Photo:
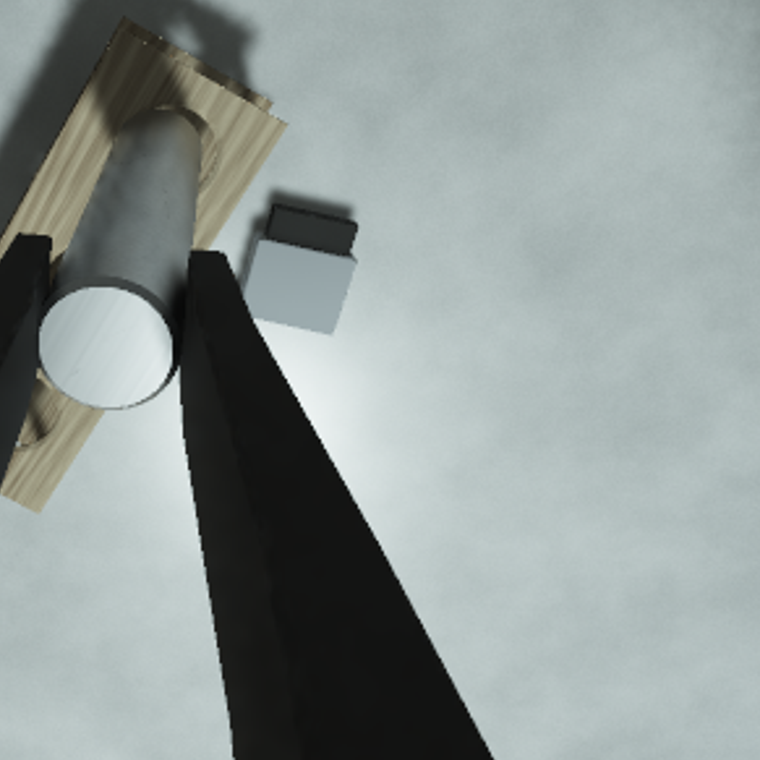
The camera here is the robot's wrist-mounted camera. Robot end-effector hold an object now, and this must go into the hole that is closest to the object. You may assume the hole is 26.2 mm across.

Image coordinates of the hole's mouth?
[169, 152]

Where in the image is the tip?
[158, 150]

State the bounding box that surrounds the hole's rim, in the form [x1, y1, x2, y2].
[123, 106, 216, 197]

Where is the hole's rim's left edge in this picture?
[123, 151]

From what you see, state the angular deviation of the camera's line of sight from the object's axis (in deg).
17

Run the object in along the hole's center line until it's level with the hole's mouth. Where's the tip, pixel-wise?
[158, 147]

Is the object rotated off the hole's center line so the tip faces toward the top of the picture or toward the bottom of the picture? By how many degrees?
3° up

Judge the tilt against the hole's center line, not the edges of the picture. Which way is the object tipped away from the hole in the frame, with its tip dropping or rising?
rising

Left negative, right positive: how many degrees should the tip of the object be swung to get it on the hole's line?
-5°

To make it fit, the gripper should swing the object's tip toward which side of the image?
Left

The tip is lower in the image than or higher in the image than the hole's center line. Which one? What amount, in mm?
1 mm higher

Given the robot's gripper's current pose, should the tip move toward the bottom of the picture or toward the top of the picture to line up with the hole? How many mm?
1 mm down
